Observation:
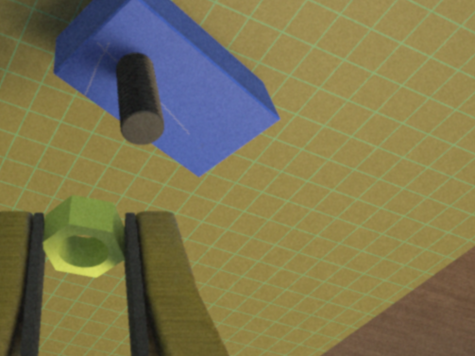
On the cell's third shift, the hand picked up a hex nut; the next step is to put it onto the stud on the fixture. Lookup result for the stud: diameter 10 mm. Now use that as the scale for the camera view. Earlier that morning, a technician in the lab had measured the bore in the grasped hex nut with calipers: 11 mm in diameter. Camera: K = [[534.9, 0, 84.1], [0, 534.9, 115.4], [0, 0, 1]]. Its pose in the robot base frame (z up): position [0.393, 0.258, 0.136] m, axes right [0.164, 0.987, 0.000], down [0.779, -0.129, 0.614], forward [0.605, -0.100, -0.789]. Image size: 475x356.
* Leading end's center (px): [85, 221]

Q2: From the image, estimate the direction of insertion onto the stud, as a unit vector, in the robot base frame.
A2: [0.00, 0.00, -1.00]
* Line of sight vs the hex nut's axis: 49°

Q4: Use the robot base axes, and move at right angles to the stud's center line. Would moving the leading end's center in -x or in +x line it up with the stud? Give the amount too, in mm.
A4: 16.4 mm -x

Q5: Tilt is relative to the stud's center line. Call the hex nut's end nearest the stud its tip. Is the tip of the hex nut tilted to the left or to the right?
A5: The tip is tilted to the right.
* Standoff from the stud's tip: 10.2 mm
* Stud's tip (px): [142, 129]
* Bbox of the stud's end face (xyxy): [121, 112, 164, 145]

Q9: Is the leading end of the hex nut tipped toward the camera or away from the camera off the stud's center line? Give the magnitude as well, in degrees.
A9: 0°

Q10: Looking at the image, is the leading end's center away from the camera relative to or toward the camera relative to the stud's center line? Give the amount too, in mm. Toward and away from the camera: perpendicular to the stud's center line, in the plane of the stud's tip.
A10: 17.6 mm away

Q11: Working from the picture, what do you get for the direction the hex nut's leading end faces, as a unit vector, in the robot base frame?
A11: [0.01, 0.07, -1.00]
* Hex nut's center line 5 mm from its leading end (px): [84, 238]
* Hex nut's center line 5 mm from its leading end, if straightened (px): [85, 239]
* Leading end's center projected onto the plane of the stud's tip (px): [85, 189]
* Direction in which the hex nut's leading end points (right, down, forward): [0.07, -0.61, 0.79]
